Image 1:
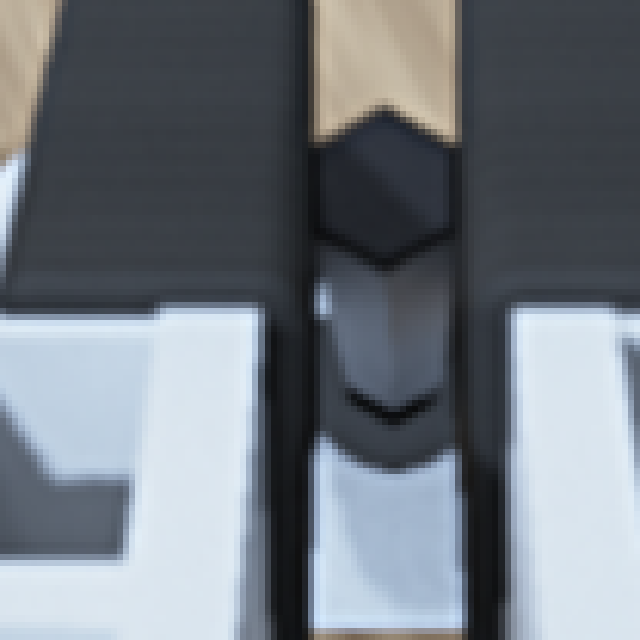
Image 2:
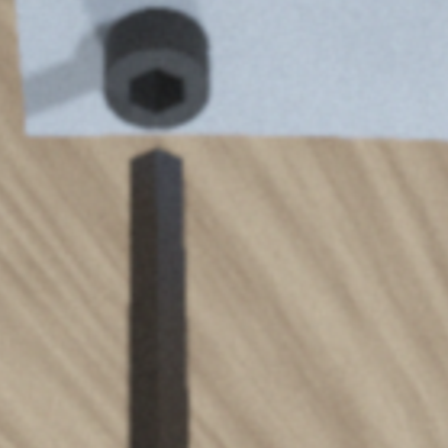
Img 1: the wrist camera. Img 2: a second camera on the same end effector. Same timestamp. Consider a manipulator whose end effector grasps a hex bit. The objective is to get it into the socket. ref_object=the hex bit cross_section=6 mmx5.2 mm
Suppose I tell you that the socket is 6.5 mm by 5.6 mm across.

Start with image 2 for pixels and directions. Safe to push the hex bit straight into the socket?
Yes. It's lined up and straight, so guide it straight in.
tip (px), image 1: (394, 358)
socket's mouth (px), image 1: (394, 374)
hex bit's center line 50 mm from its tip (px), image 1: (387, 251)
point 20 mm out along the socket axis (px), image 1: (394, 343)
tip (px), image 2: (156, 166)
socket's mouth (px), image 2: (156, 91)
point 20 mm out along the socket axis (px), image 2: (156, 228)
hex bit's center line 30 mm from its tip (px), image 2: (158, 408)
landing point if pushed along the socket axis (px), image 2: (156, 90)
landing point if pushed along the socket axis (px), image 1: (394, 374)
